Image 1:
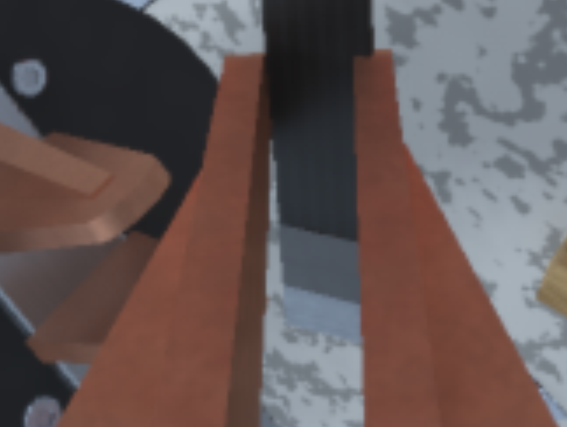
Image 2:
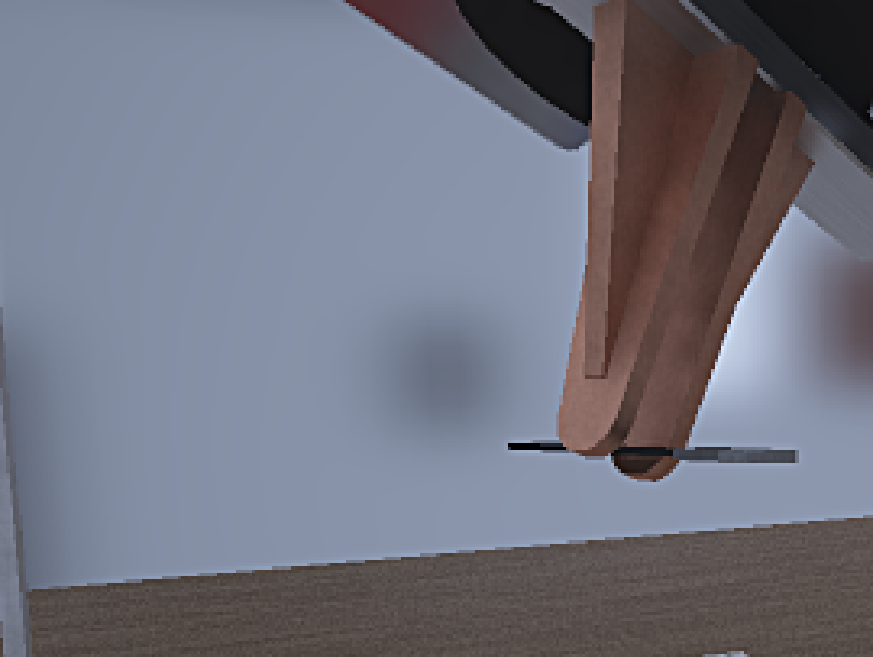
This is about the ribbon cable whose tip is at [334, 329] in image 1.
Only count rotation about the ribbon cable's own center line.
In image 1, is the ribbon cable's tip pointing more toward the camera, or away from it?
away

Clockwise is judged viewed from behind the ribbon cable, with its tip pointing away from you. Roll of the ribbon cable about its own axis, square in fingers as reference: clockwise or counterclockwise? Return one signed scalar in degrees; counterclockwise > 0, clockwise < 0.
-19
